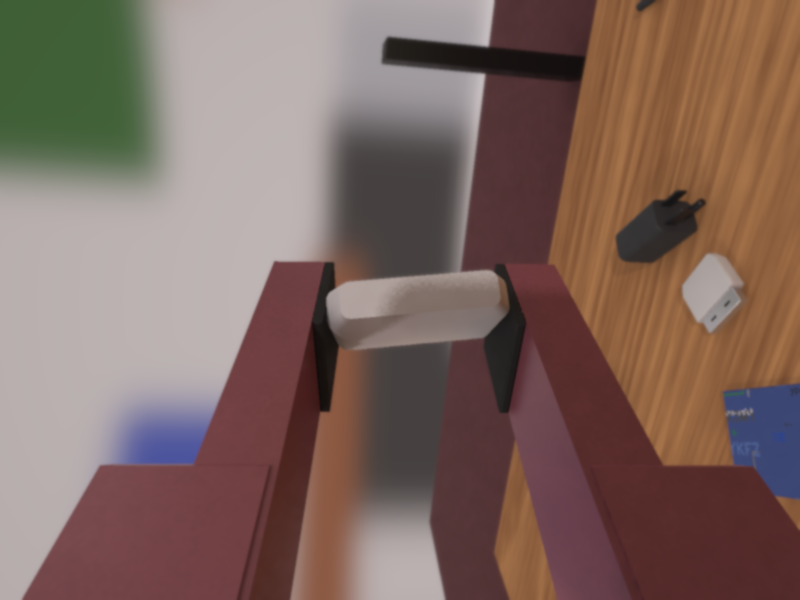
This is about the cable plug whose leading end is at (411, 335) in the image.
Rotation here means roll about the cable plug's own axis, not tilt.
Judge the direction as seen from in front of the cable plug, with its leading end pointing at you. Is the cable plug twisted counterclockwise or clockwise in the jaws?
Clockwise
